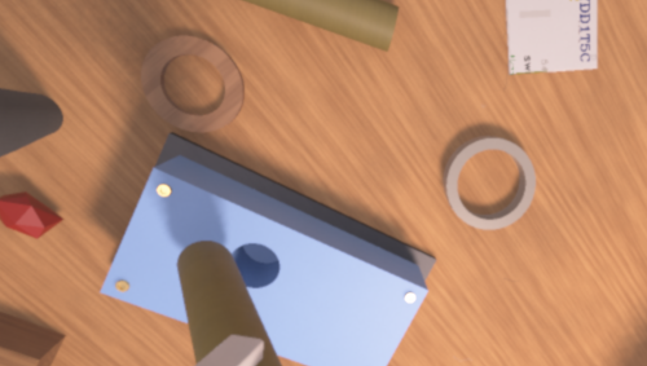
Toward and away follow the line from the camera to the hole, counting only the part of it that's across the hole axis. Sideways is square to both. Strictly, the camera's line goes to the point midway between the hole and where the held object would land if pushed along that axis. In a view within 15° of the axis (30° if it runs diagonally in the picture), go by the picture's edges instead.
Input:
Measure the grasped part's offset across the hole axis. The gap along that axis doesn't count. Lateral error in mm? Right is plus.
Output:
-13.6 mm
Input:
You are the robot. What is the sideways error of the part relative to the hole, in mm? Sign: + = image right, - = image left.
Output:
-13.6 mm
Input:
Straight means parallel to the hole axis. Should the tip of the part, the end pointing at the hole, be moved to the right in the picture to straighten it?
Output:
Yes
